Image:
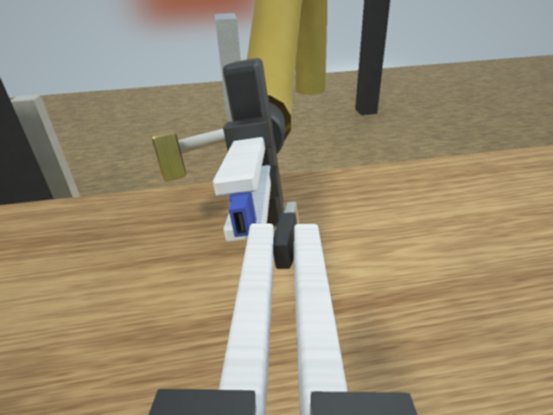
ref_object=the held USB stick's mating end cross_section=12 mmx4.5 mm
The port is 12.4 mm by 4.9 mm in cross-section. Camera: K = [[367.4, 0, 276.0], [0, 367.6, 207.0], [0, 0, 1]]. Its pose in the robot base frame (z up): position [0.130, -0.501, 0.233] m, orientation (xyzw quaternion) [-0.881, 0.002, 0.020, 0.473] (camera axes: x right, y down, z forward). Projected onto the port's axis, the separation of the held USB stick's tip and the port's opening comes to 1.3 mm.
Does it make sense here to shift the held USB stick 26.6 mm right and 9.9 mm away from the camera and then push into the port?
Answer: Not yet. That move goes the wrong way. Swing the held USB stick's rear end 8° right and 7° towards the camera, pivoting on its tip. Move the held USB stick 26.6 mm left and 9.9 mm away from the camera. Then push it straight in.

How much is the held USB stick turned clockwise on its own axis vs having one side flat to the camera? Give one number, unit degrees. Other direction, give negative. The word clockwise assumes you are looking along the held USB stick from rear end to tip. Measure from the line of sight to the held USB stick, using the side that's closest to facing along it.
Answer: -20

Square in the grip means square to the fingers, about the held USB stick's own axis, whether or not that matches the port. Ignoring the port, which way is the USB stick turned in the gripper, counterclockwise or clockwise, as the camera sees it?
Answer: It's turned counterclockwise in the gripper.

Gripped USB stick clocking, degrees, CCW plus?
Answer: +8°

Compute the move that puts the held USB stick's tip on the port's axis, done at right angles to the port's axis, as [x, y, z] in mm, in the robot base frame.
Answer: [-27.7, -1.0, -5.9]

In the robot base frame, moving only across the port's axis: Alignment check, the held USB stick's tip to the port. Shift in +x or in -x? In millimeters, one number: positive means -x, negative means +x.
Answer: +27.7

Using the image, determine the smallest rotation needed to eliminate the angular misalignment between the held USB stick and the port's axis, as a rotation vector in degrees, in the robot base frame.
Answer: [-5, 1, 9]

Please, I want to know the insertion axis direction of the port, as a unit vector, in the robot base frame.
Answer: [0.00, 0.99, -0.17]

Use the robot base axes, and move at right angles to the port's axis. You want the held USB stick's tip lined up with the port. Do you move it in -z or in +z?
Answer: -z

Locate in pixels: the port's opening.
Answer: (239, 222)

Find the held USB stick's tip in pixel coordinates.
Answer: (293, 212)

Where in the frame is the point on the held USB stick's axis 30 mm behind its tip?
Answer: (284, 246)

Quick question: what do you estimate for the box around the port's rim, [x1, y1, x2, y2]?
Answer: [232, 211, 246, 234]

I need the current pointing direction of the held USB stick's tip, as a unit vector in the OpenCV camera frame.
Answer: [0.17, -0.49, 0.86]

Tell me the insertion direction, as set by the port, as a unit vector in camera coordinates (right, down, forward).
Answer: [0.02, -0.41, 0.91]

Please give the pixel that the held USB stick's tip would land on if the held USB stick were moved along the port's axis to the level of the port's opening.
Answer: (293, 211)

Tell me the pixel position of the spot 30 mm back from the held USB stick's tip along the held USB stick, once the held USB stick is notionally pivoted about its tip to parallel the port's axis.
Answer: (294, 241)
